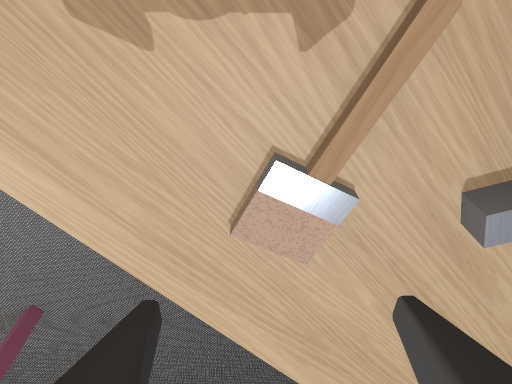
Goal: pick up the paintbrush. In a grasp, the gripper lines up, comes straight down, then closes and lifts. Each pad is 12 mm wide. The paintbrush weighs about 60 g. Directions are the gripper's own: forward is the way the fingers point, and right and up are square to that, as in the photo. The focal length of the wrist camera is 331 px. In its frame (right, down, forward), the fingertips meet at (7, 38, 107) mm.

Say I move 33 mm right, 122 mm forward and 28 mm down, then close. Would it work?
No.

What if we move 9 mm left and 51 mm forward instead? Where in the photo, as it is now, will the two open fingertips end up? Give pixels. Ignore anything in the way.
(164, 217) and (331, 215)

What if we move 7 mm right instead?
(181, 310) and (415, 306)

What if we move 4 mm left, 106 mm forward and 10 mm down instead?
(194, 177) and (317, 176)

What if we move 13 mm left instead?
(119, 312) and (356, 307)

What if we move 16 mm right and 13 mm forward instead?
(215, 280) and (426, 276)

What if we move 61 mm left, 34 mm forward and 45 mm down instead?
(59, 317) and (220, 314)

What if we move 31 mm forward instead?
(177, 246) and (365, 244)

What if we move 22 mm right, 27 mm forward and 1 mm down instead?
(231, 255) and (421, 252)
